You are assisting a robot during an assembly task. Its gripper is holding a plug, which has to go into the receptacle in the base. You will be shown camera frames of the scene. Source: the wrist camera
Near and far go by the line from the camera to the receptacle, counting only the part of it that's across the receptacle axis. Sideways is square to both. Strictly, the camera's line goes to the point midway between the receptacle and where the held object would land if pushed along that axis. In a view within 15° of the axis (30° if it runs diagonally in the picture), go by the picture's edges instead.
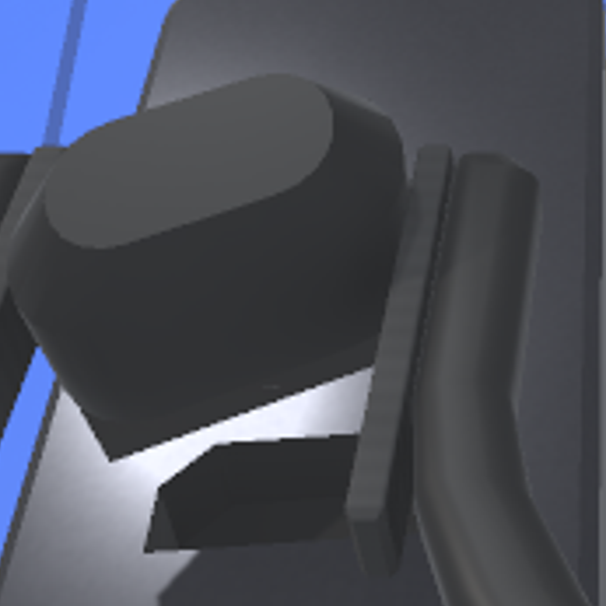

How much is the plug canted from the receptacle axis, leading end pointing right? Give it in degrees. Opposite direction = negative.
3
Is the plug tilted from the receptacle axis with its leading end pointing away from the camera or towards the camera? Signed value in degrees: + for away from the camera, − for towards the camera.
8
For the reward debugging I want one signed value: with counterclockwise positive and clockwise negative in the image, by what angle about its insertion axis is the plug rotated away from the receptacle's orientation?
18°
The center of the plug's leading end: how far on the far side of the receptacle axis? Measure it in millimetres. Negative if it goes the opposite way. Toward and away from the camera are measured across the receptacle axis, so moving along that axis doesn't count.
4.3
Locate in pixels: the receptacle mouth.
(316, 487)
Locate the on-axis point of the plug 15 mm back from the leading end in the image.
(228, 252)
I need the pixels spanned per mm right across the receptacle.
14.2
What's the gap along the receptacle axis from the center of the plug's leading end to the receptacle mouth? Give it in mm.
11.2 mm
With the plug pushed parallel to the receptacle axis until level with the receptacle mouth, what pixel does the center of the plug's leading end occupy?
(291, 443)
